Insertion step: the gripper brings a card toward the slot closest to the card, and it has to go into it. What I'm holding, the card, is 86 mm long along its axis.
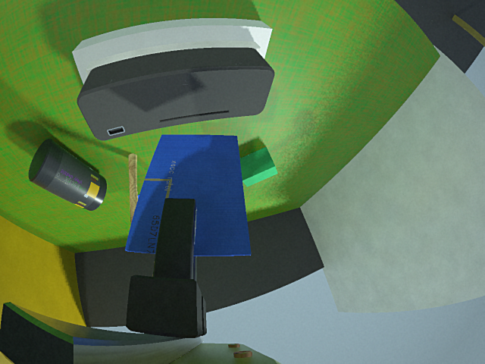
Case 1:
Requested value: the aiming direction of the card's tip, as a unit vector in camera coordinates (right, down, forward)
[-0.10, -0.72, 0.69]

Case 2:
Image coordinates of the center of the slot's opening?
(194, 115)

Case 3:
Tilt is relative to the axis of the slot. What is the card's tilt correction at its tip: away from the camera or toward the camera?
The tip needs 17° toward the camera.

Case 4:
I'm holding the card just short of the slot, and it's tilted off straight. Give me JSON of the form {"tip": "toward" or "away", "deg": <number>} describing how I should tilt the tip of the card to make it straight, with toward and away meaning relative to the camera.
{"tip": "toward", "deg": 17}

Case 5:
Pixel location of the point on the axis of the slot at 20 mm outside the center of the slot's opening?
(198, 134)

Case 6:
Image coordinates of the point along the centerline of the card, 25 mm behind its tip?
(195, 157)

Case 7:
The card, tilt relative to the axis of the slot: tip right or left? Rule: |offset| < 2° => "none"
right

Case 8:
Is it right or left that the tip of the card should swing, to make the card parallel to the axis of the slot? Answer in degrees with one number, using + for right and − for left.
-12

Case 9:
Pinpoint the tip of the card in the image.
(198, 134)

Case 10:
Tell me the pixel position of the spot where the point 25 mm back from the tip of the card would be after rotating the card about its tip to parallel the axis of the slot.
(206, 163)

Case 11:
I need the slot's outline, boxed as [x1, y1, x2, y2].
[160, 111, 227, 121]

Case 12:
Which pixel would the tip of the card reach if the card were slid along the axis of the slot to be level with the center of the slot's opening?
(194, 115)
